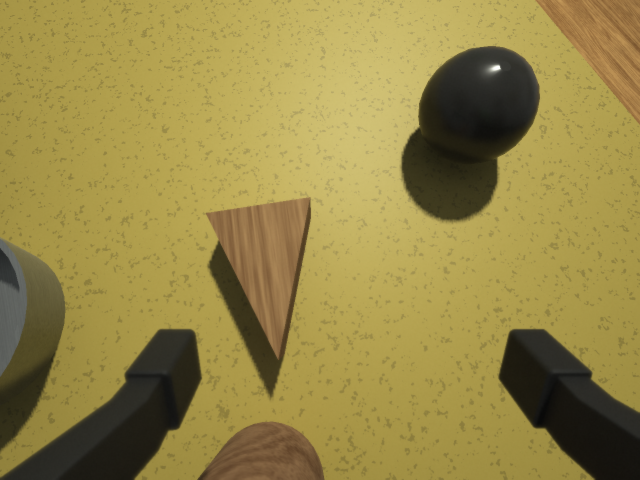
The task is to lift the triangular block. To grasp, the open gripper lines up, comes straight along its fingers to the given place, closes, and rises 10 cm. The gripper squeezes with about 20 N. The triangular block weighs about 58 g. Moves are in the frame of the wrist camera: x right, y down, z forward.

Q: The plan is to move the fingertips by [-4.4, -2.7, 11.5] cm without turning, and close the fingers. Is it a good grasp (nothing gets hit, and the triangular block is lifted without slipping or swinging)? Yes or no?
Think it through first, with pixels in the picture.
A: Open fingertips: [197, 247] and [330, 247]
Their height above the table: 1.6 cm
Way in: clear.
The fingers overlap it by 2.9 cm from their tips.
Width at the pads: 5.1 cm
Once gripped, the pads press on it about 20° from head-on.
Weight: about 58 g
Center of mass: [268, 258]
The pads can hold that.
Answer: Yes

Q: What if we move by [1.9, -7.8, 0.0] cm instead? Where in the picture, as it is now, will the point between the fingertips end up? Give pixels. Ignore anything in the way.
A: [420, 72]

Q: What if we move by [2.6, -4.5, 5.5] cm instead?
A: [398, 210]

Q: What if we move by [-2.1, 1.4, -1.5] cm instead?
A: [265, 436]

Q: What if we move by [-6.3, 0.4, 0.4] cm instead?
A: [131, 365]
